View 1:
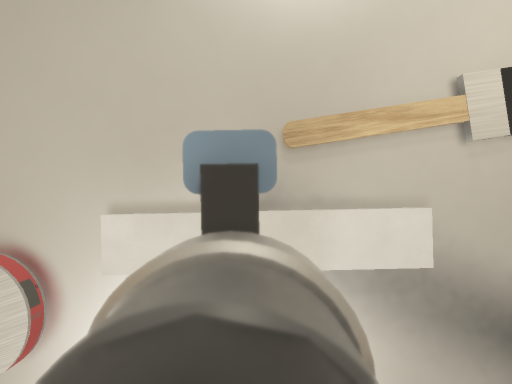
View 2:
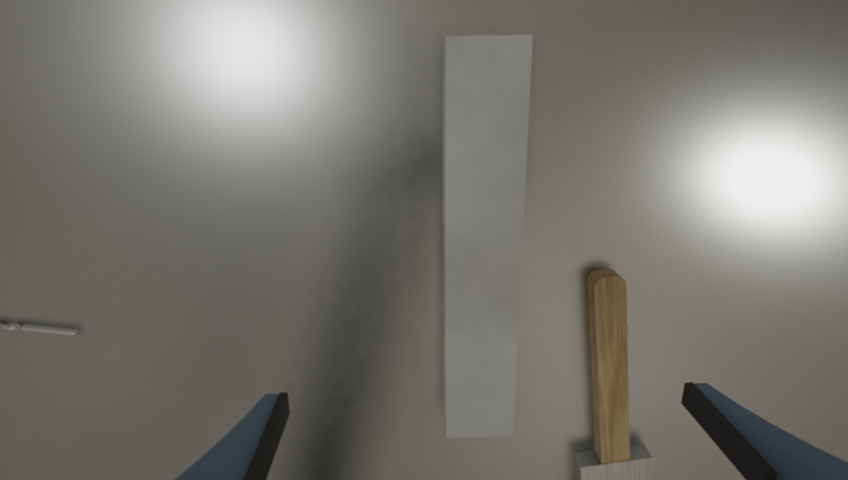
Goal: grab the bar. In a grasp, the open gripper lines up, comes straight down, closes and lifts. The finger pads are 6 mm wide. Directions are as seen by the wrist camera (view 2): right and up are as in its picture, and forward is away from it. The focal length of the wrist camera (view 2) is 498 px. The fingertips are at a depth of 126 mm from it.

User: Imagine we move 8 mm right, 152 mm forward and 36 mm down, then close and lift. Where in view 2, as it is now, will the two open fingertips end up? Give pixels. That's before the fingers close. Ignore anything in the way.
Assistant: [377, 378] and [556, 373]

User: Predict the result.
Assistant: The fingers miss it, and close on air.
